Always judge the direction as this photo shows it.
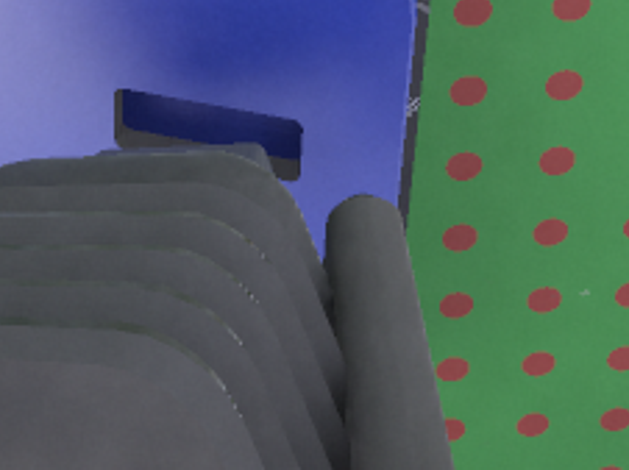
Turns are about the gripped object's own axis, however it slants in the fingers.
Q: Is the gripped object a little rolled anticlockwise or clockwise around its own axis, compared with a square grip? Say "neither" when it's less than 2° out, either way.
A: anticlockwise
